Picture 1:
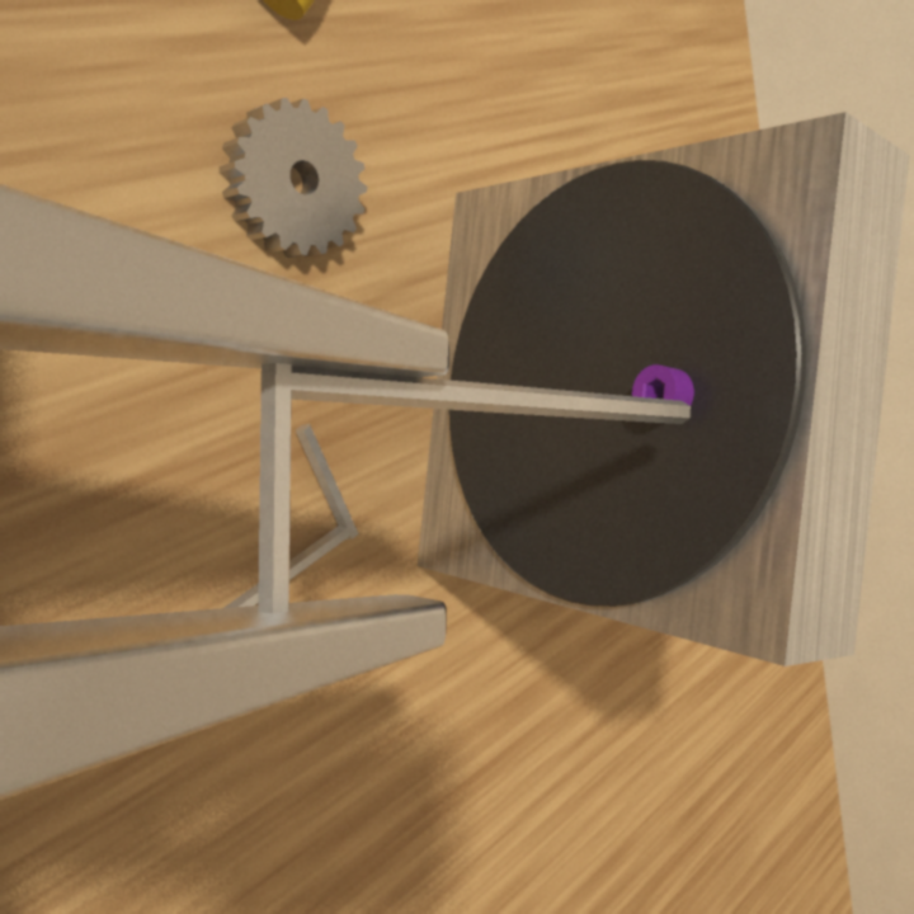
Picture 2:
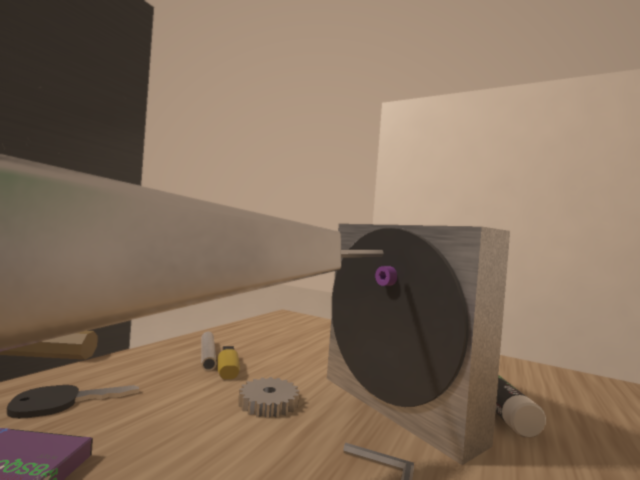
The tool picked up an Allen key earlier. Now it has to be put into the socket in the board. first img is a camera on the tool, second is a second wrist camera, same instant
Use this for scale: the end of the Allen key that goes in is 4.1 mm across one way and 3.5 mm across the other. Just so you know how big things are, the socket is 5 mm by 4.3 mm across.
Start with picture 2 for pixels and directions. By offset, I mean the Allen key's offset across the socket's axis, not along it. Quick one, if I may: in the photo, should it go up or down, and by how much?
Down, 11.8 mm

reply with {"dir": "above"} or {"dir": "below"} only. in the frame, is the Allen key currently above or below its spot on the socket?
{"dir": "above"}

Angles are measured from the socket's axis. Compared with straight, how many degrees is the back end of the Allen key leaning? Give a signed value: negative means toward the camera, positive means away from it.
-3°

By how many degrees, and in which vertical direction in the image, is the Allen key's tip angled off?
2° up

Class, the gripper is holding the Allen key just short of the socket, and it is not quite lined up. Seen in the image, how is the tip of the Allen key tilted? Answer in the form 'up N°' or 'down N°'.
up 2°

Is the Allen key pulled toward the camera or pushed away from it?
pulled
